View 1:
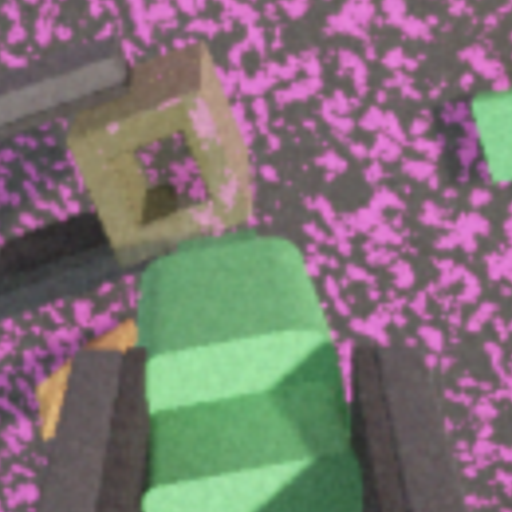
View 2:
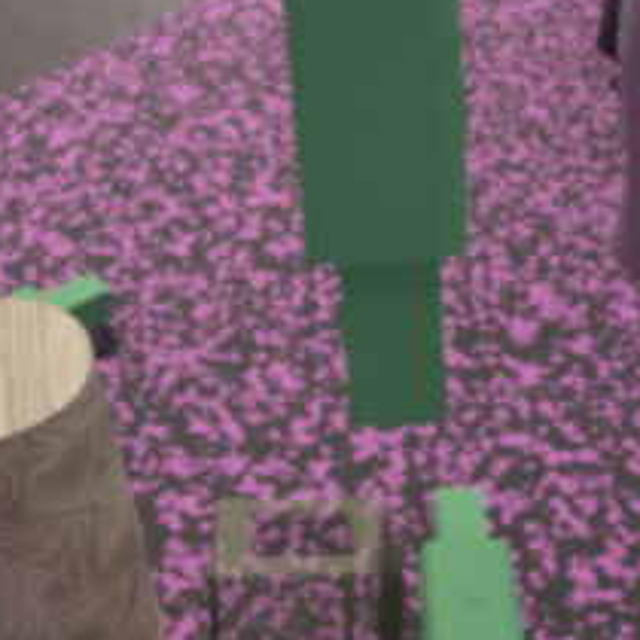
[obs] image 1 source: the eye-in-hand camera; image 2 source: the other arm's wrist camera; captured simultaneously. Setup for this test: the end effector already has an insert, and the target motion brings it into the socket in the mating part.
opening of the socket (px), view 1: [160, 181]
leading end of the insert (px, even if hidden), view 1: [222, 272]
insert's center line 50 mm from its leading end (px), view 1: [241, 408]
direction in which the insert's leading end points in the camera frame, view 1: [-0.05, -0.10, 0.99]
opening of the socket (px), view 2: [303, 532]
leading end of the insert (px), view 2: [401, 414]
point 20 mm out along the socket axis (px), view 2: [303, 368]
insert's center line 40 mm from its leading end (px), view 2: [379, 60]
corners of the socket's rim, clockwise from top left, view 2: [254, 513], [346, 511], [355, 552], [255, 554]
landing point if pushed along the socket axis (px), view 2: [397, 512]
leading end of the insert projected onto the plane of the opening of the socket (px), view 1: [222, 239]
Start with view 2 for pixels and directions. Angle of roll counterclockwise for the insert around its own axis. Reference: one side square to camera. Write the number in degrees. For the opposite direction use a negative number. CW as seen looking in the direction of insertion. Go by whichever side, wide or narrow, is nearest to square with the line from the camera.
-5
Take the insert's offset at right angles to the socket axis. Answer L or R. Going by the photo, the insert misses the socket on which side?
R
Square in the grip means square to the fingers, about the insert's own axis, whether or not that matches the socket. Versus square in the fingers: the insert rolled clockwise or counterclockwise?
counterclockwise
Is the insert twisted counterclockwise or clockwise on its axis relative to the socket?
clockwise
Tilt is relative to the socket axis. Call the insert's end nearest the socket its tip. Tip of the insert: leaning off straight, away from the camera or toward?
Toward
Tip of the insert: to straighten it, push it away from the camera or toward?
Away
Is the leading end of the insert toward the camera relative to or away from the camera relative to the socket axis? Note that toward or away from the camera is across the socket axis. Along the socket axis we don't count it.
away
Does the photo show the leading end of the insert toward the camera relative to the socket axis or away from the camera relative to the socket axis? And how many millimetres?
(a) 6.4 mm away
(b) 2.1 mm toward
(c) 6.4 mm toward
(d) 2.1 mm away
a
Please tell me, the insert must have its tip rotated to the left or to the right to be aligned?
To the left.
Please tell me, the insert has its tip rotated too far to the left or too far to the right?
Too far to the right.
